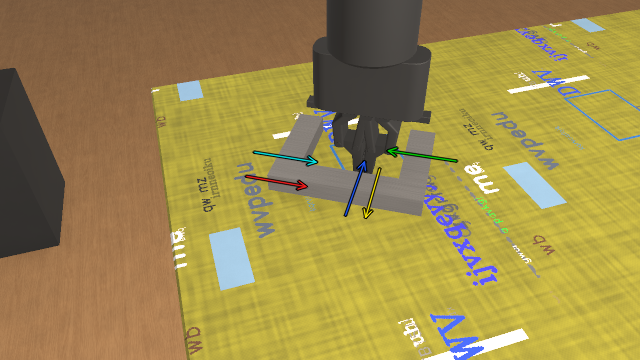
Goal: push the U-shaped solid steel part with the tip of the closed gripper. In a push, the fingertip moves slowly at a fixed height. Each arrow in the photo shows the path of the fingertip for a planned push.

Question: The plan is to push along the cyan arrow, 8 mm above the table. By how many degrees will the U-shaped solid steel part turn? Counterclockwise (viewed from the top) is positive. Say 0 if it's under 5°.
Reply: 0
